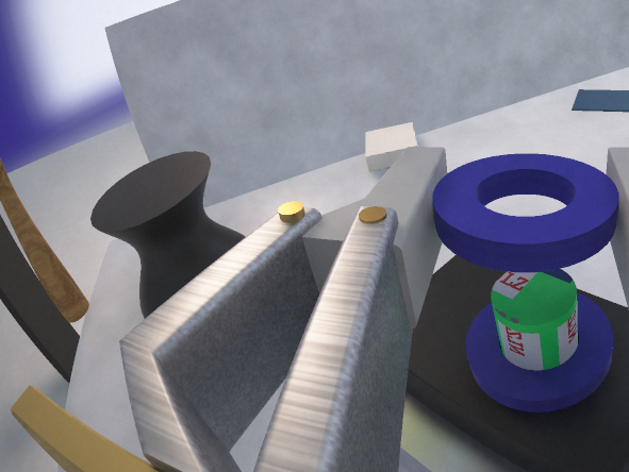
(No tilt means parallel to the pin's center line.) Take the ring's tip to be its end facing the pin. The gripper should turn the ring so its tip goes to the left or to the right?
So the tip goes to the right.
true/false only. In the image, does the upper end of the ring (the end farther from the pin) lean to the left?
false
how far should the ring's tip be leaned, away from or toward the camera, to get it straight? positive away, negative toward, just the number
+6°
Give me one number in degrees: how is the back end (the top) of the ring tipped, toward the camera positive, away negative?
-6°
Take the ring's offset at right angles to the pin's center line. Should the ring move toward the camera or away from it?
toward
